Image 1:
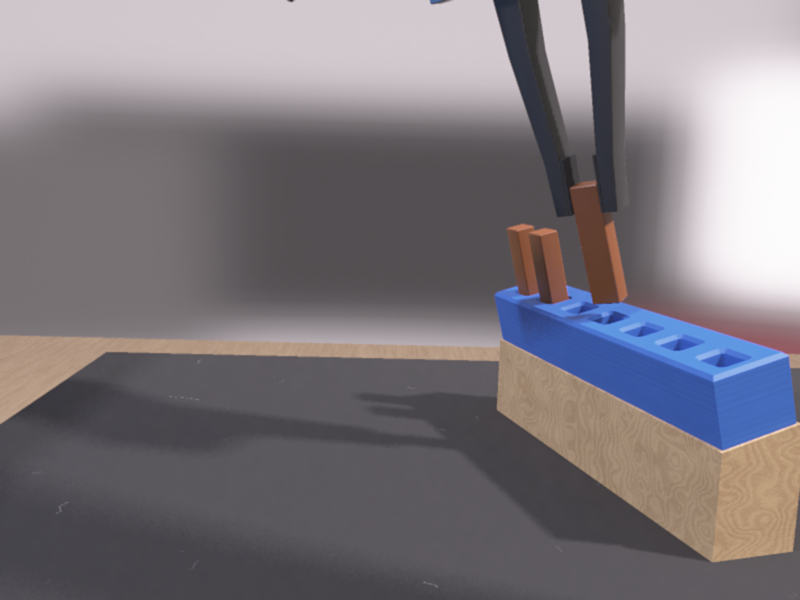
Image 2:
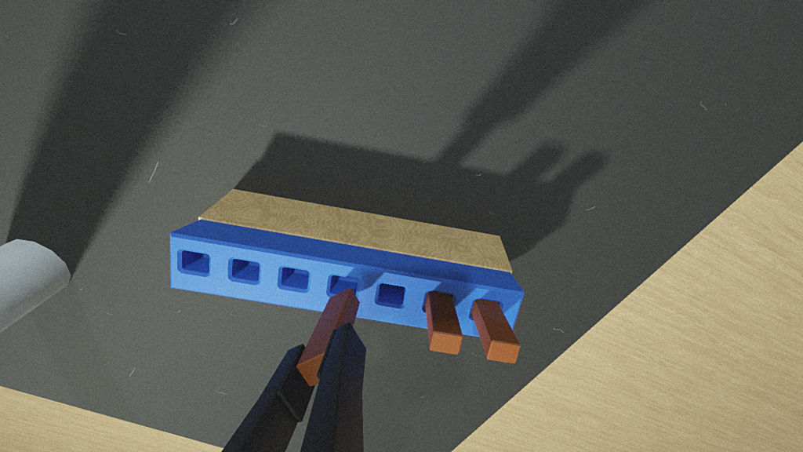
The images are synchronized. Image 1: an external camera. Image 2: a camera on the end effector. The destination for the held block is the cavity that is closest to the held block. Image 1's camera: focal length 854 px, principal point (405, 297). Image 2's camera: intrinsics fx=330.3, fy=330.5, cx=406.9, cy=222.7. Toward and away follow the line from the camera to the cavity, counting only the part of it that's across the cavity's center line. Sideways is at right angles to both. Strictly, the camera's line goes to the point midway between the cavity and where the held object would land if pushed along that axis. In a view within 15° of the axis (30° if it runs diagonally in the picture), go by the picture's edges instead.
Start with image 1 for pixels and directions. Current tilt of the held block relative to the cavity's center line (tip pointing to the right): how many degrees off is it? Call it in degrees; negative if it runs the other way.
2
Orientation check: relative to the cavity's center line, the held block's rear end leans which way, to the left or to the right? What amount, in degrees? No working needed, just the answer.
Left, 2 degrees
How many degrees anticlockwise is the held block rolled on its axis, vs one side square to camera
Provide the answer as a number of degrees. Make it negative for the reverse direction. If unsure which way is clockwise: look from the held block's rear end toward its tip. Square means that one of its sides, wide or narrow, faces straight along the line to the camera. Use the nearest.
-25
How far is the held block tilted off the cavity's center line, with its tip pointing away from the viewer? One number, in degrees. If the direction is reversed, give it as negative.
1
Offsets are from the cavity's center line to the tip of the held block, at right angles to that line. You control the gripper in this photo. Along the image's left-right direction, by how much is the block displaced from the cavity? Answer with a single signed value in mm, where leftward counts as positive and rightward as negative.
-2.2 mm
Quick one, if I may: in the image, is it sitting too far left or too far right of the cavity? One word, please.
right
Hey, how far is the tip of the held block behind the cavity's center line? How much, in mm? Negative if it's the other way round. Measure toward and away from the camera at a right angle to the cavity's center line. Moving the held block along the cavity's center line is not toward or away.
4.5
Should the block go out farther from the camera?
No
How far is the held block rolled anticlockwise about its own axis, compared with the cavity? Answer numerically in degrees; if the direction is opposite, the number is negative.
37
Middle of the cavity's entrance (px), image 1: (608, 317)
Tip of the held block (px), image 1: (610, 300)
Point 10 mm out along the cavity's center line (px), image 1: (605, 299)
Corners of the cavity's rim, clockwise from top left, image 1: (589, 318), (610, 311), (627, 317), (606, 324)
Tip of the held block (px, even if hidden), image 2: (344, 300)
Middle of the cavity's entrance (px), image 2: (343, 287)
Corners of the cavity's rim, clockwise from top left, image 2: (331, 275), (357, 280), (355, 298), (328, 294)
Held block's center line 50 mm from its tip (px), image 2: (324, 352)
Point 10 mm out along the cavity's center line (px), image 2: (339, 295)
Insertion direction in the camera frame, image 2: [0.00, -0.27, 0.96]
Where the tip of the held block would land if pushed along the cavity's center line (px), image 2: (346, 294)
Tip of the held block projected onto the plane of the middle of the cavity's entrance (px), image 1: (612, 314)
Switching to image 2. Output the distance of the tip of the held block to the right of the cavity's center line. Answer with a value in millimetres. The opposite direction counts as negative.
3.6
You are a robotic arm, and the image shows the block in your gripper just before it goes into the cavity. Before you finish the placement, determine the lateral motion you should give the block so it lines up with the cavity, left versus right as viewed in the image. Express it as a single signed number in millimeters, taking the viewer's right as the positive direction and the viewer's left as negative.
-3.6 mm
